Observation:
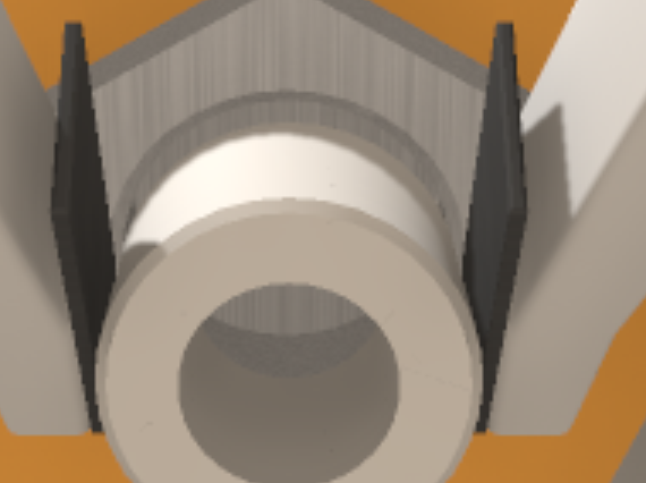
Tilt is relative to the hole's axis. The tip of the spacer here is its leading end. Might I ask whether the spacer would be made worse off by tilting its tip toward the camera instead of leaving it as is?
No

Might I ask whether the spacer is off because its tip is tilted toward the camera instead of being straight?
No

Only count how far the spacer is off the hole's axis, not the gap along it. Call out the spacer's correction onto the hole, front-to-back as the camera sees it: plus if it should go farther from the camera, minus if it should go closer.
+1.8 mm

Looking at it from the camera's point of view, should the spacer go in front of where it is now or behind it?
behind
